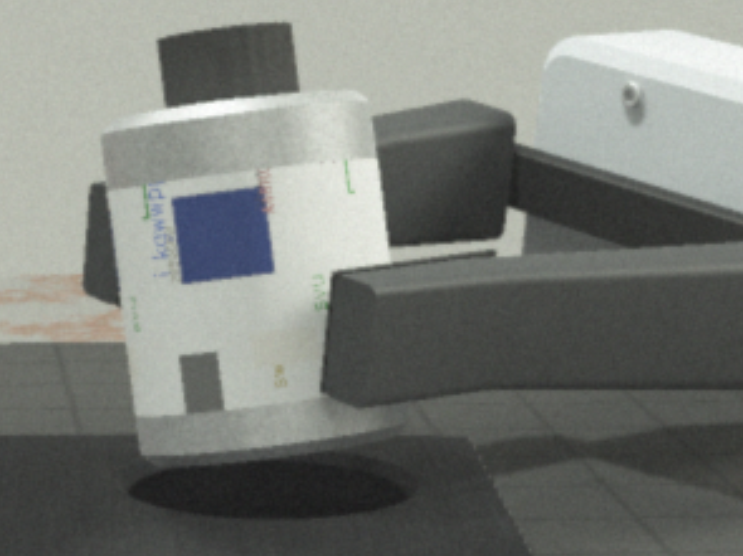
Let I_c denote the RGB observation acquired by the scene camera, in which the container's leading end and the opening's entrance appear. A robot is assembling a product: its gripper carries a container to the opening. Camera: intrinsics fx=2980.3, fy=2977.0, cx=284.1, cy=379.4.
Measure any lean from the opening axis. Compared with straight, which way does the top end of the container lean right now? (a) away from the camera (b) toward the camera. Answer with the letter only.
a
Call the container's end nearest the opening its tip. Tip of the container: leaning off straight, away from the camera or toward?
Toward
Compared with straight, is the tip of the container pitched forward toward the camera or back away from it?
The tip is pitched forward toward the camera.
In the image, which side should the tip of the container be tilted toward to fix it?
Left
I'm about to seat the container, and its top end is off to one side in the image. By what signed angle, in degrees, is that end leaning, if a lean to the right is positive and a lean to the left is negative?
-8°
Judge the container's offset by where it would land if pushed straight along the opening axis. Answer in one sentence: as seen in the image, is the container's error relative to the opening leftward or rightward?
Its error is rightward.
